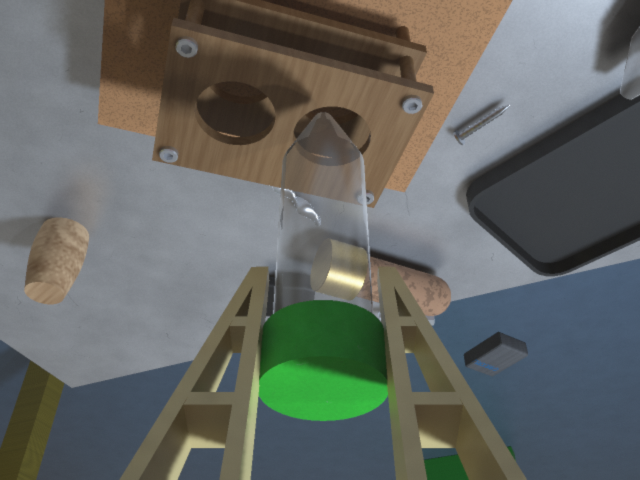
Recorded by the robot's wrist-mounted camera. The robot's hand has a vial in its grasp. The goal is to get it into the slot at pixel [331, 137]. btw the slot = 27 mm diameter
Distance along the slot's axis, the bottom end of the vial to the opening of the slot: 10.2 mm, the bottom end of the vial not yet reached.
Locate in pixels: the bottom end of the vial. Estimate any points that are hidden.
[323, 119]

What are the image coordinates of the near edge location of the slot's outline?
[332, 106]

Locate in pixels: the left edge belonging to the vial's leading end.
[313, 120]

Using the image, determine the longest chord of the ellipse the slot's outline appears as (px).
78 px

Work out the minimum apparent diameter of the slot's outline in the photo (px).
59 px

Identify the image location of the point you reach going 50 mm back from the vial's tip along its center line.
[323, 237]

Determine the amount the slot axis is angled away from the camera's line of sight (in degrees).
40.6°

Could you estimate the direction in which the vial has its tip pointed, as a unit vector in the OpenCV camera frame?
[0.00, -0.74, 0.67]

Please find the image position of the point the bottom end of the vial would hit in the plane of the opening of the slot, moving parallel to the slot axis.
[323, 100]

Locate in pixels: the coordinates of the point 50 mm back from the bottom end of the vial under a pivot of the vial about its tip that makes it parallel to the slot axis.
[322, 239]

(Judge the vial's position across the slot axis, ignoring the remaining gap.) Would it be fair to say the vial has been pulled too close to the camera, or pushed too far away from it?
pulled

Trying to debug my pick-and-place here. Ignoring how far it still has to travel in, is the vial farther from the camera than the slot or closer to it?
Closer

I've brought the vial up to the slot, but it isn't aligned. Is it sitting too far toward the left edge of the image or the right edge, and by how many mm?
The left edge, 2.9 mm

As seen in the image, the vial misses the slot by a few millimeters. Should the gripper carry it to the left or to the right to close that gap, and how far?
To the right, 2.9 mm

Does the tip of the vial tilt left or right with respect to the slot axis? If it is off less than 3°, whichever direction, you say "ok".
ok

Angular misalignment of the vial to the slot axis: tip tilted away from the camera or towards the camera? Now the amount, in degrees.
away, 0.7°
